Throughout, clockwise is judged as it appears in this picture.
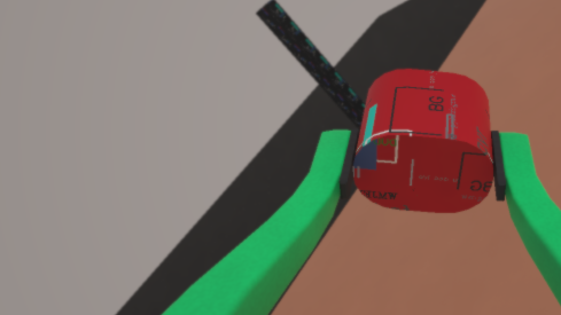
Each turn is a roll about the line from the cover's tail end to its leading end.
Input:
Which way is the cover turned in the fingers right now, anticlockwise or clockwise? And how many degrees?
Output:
Clockwise, 5 deg
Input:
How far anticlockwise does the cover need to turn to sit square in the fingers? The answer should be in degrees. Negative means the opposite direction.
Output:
+5
